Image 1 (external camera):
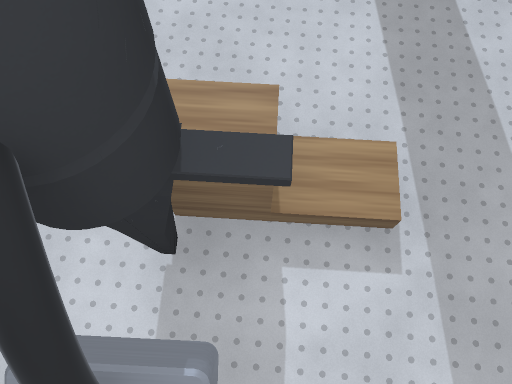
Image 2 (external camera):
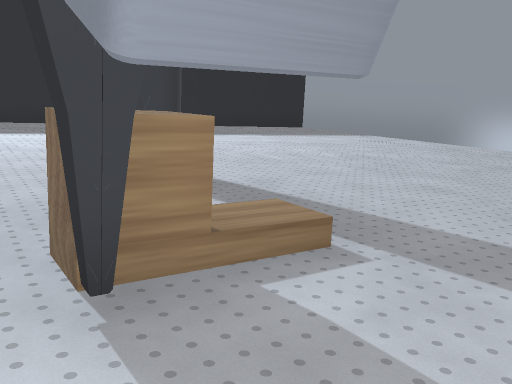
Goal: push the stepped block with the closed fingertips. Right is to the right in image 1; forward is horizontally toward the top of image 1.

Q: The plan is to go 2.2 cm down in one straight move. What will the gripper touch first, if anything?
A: The table
